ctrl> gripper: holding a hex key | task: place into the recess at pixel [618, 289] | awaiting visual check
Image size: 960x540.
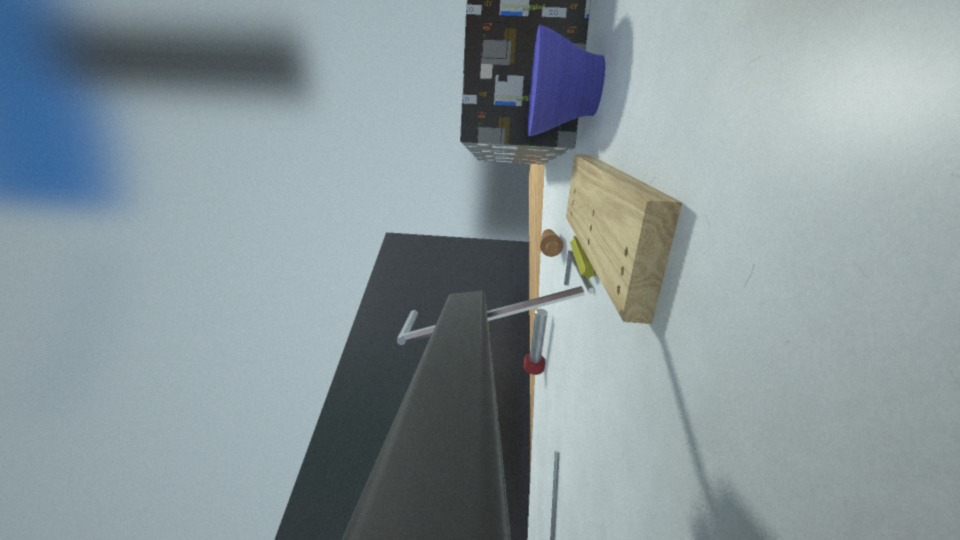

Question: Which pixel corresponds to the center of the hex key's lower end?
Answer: [583, 290]
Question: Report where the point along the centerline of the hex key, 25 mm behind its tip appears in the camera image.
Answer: [509, 310]
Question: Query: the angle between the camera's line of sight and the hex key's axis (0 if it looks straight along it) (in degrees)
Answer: 82
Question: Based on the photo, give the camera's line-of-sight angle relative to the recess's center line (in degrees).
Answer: 72
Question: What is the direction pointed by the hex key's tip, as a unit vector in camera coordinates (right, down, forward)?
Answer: [0.96, -0.27, -0.10]
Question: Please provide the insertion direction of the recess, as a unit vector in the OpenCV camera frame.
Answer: [1.00, 0.07, -0.05]
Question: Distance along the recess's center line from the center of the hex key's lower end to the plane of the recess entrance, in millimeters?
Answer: 9.7 mm
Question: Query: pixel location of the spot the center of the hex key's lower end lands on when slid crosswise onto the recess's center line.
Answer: [587, 287]
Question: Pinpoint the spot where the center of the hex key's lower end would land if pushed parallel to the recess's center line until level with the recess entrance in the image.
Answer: [613, 292]
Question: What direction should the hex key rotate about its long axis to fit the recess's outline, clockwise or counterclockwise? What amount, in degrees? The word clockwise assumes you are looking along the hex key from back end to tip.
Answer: Hard to tell from this view: probably between 31° clockwise and 17° counterclockwise. A closer look or another angle would help.
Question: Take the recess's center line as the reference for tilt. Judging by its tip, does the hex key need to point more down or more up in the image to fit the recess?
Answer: down
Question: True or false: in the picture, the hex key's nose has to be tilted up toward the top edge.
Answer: False
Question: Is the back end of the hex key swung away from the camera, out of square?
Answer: Yes
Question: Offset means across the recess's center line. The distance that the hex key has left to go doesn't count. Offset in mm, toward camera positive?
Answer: -5.2 mm
